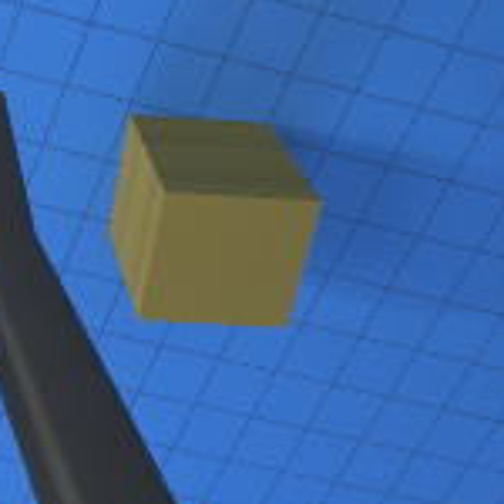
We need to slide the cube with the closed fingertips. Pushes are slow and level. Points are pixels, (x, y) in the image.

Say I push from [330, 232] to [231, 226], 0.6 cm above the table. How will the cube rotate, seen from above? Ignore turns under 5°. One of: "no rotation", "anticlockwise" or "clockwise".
clockwise
